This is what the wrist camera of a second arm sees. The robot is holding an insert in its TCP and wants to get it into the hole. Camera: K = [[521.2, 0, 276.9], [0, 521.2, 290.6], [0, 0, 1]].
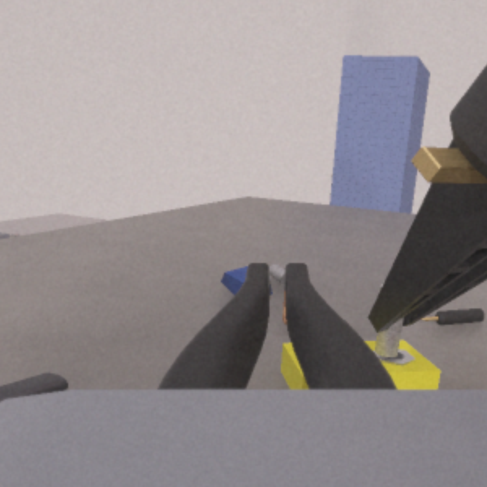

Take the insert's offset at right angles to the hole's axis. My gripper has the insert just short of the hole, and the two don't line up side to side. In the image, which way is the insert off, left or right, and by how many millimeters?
Left, 4 mm
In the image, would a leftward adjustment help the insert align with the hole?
No
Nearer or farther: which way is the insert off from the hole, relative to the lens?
Nearer
